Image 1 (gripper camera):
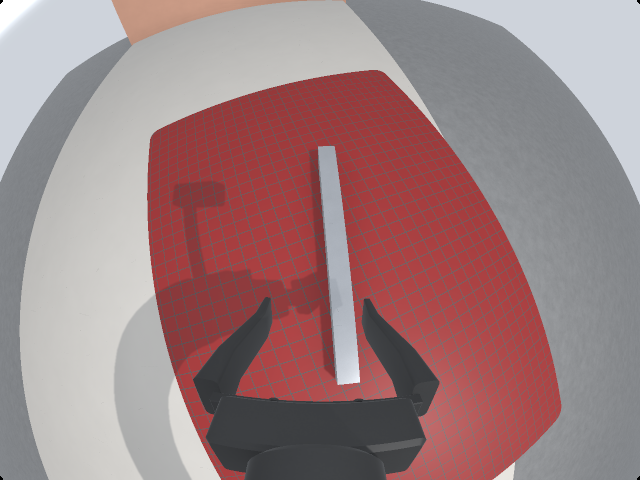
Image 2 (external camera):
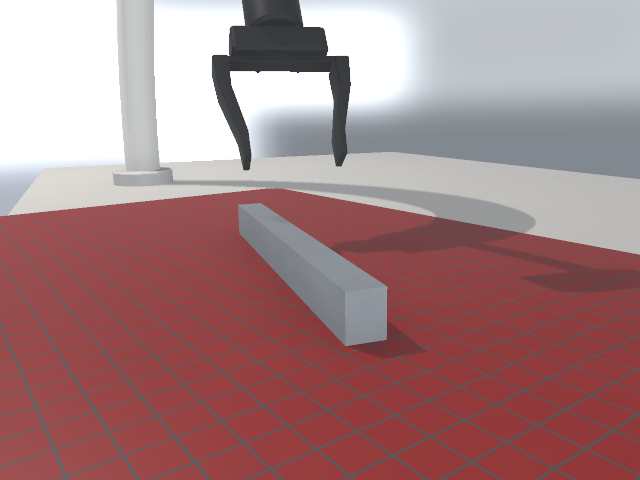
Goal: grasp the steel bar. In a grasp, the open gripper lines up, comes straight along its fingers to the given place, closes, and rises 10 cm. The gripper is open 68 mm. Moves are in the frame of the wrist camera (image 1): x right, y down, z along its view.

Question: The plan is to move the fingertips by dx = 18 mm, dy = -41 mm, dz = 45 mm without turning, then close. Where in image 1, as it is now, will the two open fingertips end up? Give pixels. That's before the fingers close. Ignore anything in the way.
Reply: (299, 253) and (374, 253)

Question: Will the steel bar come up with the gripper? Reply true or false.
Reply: false

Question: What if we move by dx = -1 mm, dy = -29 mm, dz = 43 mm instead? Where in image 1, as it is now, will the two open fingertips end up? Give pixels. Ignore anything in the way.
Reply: (278, 266) and (353, 267)

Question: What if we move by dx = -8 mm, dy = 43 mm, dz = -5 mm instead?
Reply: (263, 362) and (351, 364)

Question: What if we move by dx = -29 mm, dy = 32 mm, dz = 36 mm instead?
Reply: (250, 331) and (323, 334)

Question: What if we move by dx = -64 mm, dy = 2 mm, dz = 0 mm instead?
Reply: (196, 308) and (277, 314)
